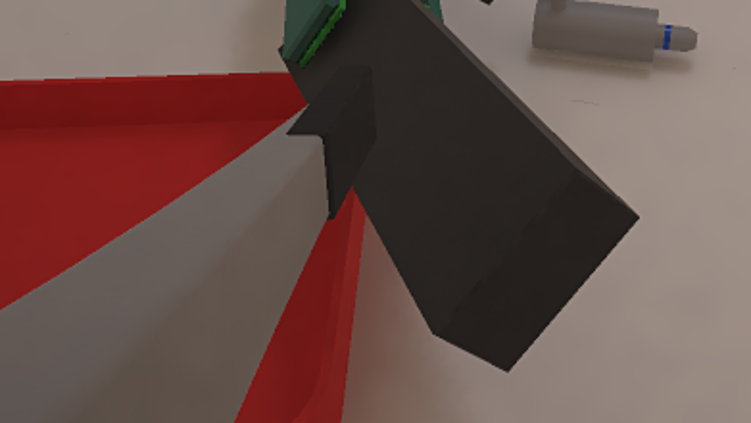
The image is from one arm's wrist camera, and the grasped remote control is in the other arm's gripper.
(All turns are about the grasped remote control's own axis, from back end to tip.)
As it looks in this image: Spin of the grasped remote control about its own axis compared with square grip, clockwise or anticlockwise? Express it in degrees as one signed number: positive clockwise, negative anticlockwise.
13
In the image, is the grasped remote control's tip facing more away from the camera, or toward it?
Toward
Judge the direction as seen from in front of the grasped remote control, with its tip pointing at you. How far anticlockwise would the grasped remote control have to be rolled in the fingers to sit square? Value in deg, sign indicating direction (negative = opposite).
13
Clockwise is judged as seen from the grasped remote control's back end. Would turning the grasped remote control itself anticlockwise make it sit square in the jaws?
No
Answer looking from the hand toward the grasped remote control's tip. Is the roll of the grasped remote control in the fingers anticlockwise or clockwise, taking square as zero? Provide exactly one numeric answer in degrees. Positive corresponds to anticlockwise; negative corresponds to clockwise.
13
